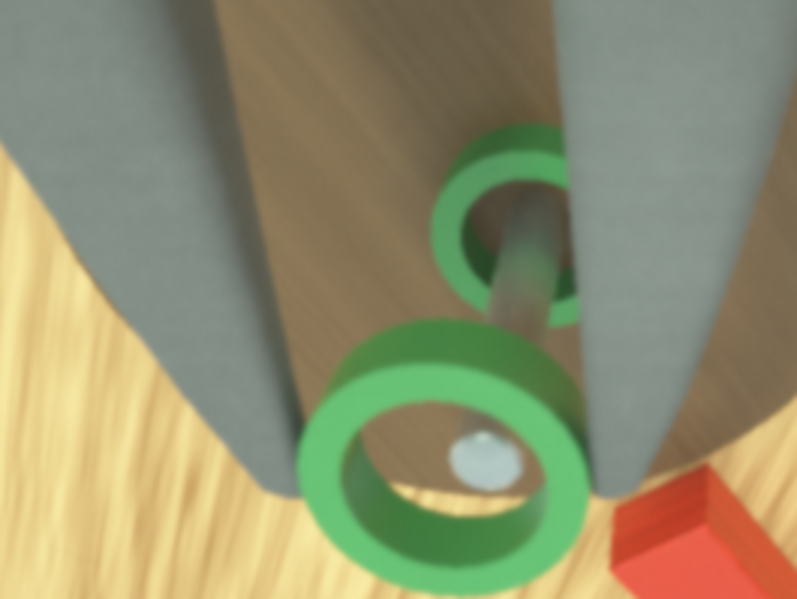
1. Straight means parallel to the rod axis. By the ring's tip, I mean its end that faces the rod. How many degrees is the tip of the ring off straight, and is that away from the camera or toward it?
4°, away from the camera

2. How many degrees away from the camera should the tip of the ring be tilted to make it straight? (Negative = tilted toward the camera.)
-4°

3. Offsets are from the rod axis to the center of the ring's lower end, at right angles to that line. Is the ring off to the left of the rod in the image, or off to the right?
It's off to the left.

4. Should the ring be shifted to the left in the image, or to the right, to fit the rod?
It should be shifted to the right.

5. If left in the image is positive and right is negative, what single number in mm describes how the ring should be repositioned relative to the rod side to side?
-3.3 mm

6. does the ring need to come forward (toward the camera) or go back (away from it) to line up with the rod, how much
back, 9.4 mm

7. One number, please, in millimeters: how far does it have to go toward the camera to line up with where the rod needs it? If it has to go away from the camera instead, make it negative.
-9.4 mm

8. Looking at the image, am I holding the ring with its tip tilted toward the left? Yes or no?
No

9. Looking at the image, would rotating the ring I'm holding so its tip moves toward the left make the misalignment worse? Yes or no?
No
